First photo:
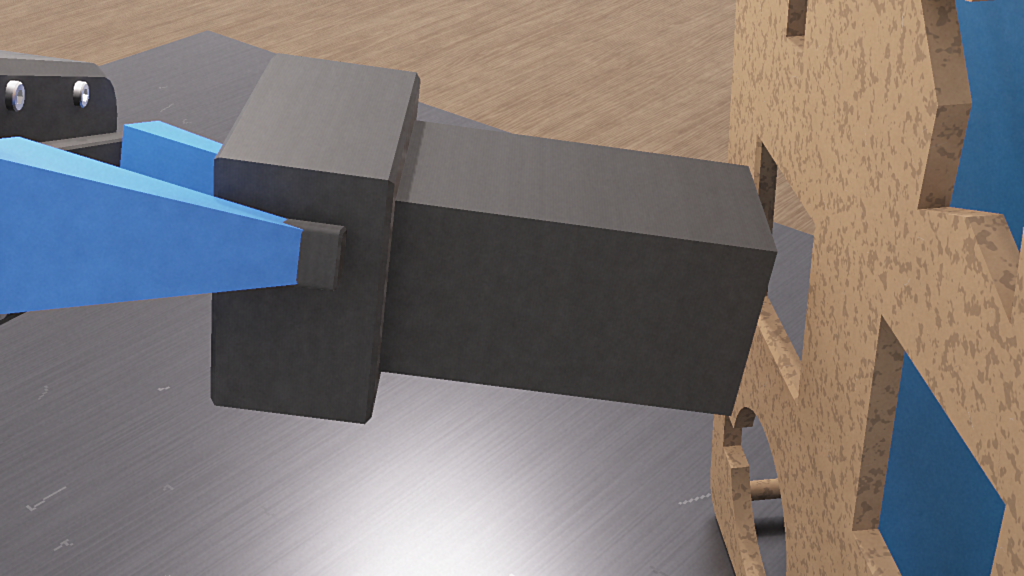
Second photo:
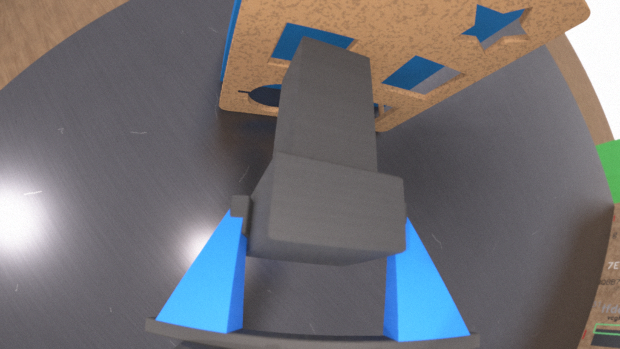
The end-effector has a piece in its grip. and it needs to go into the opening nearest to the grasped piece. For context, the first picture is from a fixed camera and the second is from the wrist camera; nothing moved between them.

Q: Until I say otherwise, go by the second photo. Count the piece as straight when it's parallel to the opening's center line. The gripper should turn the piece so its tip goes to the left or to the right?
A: So the tip goes to the left.
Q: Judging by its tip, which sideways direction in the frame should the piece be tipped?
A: Left
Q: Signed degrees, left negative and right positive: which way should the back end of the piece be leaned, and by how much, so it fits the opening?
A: +2°
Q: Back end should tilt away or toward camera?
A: away
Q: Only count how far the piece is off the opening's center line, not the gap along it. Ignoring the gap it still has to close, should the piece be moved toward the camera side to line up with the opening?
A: Yes
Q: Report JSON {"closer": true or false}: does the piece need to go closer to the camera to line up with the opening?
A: {"closer": true}
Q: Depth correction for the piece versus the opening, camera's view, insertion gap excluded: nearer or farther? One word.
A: nearer
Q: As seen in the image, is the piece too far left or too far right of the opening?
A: Too far right
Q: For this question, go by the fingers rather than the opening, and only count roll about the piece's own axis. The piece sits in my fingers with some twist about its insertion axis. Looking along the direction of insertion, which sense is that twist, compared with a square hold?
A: Clockwise
